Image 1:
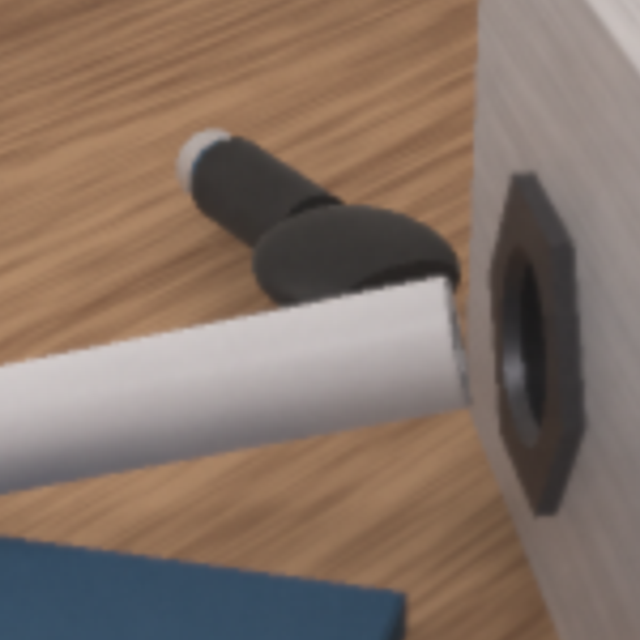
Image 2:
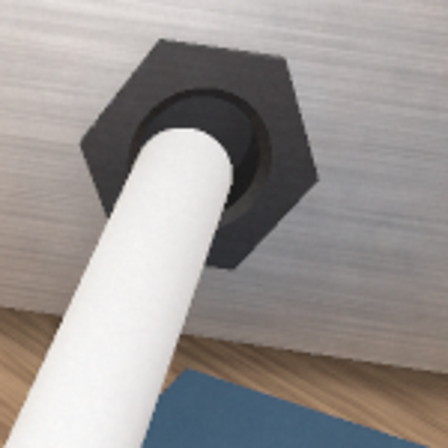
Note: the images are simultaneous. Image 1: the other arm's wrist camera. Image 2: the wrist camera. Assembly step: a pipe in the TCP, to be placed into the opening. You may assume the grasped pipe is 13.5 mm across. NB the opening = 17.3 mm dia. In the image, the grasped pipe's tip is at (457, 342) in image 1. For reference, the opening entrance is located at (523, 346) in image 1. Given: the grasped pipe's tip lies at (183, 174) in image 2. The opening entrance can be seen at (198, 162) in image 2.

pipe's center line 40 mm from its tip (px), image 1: (84, 414)
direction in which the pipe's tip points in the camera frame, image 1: [0.95, -0.16, -0.25]
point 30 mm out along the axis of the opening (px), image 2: (208, 233)
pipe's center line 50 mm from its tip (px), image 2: (96, 390)
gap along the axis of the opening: 6.2 mm
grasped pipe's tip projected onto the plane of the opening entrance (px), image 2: (182, 161)
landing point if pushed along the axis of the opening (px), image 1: (517, 337)
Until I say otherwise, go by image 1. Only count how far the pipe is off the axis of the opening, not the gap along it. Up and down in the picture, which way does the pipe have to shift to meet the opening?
Down
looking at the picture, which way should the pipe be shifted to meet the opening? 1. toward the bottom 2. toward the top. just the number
1
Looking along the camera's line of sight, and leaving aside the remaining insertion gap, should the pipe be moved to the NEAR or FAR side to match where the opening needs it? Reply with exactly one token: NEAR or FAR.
NEAR
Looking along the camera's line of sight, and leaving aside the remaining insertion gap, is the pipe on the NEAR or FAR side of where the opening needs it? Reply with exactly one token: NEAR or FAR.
FAR
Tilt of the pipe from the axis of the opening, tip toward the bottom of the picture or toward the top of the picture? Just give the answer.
up
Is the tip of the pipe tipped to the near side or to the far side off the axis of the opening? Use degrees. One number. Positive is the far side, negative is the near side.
-15
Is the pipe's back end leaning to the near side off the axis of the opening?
no
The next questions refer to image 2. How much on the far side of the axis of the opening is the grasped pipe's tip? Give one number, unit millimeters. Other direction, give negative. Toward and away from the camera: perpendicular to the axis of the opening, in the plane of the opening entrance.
-0.5
